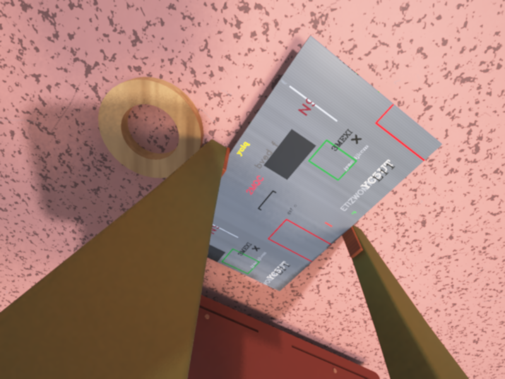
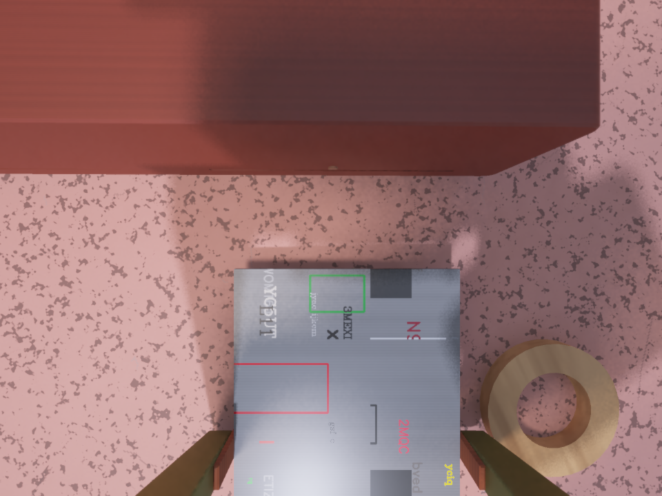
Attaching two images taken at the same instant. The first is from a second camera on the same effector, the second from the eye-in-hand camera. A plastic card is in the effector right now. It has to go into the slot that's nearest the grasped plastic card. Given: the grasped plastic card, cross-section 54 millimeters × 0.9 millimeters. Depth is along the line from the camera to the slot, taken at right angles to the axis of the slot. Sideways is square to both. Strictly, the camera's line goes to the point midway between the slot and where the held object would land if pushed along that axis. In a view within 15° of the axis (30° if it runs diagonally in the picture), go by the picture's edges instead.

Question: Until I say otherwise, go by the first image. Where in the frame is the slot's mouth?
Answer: (208, 309)
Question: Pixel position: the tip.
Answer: (228, 267)
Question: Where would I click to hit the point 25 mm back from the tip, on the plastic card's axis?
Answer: (262, 229)
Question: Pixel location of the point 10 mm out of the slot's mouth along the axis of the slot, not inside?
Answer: (219, 298)
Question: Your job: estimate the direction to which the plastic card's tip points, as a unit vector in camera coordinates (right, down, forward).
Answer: [-0.56, 0.70, 0.44]
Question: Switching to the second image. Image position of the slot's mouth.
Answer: (332, 170)
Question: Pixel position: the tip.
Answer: (346, 268)
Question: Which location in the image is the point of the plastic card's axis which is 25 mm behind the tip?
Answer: (346, 372)
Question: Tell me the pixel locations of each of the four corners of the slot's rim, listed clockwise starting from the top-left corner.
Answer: (213, 169), (449, 170), (447, 171), (215, 170)
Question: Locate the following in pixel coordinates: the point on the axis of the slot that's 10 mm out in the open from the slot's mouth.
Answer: (332, 215)
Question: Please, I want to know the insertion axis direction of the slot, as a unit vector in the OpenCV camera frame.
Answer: [0.00, -1.00, 0.00]
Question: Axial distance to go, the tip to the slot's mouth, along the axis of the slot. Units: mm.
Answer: 22.2 mm
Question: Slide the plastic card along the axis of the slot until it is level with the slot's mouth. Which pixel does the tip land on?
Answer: (346, 176)
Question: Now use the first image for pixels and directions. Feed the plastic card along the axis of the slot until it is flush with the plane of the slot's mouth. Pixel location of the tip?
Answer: (203, 294)
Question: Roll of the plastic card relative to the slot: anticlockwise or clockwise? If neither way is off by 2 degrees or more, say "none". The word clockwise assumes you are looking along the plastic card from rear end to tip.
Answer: none
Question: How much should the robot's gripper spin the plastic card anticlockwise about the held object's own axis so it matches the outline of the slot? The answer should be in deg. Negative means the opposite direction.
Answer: -1
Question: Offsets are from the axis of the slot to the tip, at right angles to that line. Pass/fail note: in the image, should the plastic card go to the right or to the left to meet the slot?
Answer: To the right
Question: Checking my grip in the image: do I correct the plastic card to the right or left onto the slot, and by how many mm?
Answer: Right, 6.1 mm
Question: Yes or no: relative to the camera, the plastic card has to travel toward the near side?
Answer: Yes
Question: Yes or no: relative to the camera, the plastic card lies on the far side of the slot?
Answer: Yes
